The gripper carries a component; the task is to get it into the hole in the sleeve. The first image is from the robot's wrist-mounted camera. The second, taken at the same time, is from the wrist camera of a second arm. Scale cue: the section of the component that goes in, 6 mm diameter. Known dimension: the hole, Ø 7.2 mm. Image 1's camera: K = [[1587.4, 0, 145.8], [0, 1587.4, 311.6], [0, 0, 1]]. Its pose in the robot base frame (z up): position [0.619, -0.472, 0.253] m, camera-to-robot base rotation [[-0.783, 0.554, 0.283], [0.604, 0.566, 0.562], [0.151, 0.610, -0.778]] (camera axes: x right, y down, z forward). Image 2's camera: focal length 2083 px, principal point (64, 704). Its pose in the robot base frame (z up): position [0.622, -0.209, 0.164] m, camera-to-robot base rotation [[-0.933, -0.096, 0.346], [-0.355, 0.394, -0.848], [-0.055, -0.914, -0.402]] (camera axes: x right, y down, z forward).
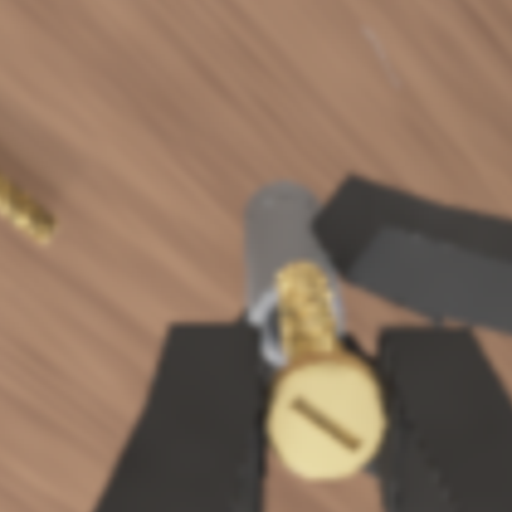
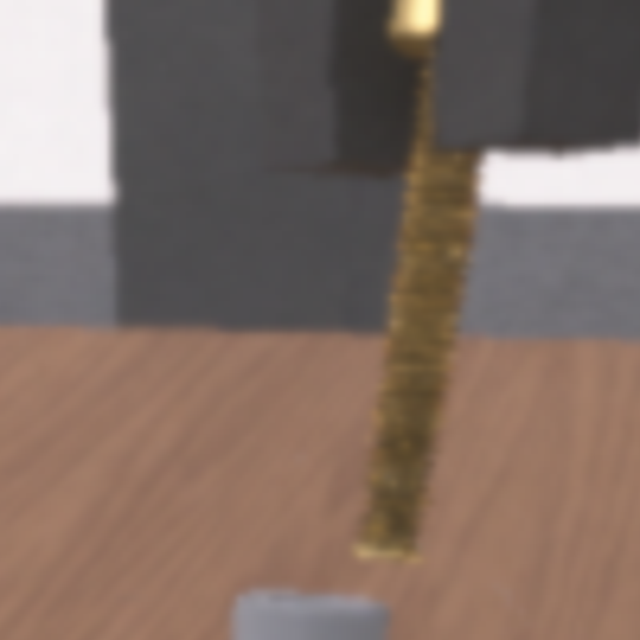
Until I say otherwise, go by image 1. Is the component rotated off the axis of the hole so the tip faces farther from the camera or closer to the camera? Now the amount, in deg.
Farther, 6°

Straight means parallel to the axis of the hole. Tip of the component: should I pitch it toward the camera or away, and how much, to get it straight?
Toward, 6°

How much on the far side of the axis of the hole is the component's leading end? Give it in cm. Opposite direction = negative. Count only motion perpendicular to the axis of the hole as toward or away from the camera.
-0.67

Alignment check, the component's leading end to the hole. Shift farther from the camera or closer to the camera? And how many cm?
Farther, 0.67 cm
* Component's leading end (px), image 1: (301, 284)
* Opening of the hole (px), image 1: (296, 325)
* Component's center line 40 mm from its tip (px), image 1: (324, 411)
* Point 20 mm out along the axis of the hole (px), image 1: (305, 402)
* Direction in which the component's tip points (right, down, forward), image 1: [0.04, -0.31, 0.95]
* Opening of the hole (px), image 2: (312, 599)
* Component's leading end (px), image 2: (386, 559)
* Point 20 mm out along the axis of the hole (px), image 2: (331, 331)
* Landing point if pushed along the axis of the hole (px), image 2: (383, 600)
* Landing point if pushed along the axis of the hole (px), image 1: (299, 274)
